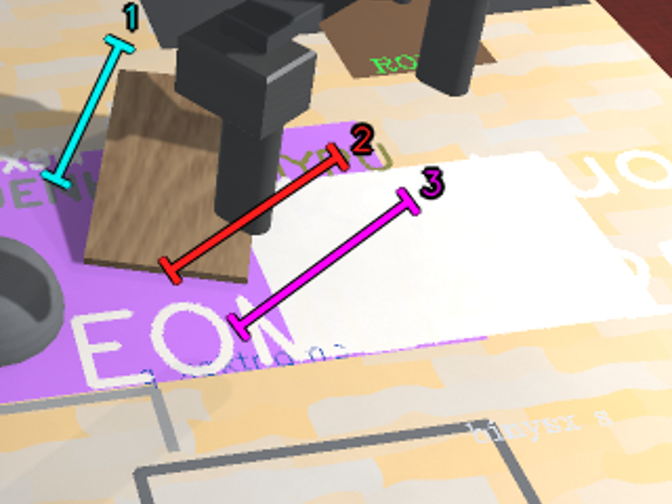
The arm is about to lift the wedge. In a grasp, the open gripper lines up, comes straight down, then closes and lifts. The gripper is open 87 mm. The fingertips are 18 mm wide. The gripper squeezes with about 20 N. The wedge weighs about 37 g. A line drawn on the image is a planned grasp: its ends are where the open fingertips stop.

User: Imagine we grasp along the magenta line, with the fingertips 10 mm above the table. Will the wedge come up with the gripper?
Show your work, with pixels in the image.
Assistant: Open fingertips: (238, 327) and (408, 201)
Way in: clear.
Between the pads: nothing. They close 22 mm to the side of it.
Answer: No.
